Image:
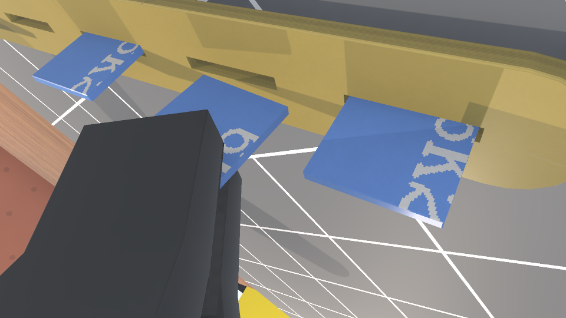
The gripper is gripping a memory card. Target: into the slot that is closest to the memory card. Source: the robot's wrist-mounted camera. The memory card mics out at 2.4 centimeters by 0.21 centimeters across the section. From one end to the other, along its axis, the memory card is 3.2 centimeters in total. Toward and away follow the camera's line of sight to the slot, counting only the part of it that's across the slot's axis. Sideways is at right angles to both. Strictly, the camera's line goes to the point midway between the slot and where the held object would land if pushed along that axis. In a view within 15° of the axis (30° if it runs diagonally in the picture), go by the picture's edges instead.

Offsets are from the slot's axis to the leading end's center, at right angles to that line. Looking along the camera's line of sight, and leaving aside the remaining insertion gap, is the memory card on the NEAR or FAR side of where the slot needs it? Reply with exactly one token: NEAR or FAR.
NEAR
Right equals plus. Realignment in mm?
-5 mm
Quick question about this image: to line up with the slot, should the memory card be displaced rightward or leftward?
It should be displaced leftward.
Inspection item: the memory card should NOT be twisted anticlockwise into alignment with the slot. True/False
False
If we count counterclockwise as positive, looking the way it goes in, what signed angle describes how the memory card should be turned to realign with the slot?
2°
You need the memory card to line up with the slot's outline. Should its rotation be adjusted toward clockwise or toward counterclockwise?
It should be adjusted toward counterclockwise.
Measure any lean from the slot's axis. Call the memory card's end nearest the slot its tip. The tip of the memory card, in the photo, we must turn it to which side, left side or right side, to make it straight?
left
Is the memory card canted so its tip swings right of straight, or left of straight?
Right
